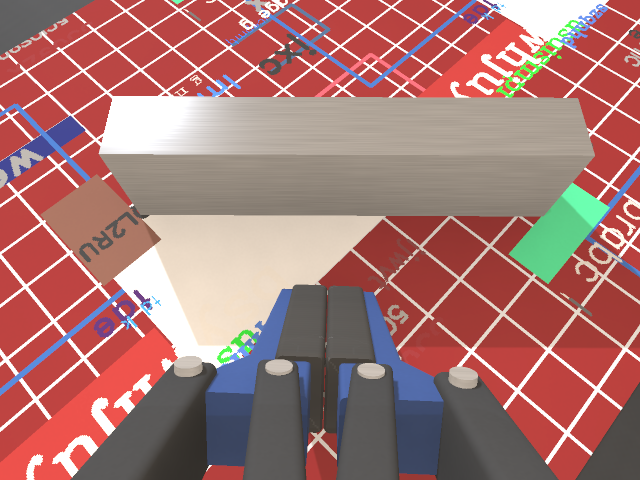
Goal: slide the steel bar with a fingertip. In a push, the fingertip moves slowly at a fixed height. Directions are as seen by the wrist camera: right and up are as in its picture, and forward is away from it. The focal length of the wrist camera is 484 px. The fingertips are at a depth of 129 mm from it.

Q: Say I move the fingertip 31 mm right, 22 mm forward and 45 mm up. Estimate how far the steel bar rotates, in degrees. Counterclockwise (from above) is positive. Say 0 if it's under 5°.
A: 19

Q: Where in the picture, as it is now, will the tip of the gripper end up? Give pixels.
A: (426, 160)
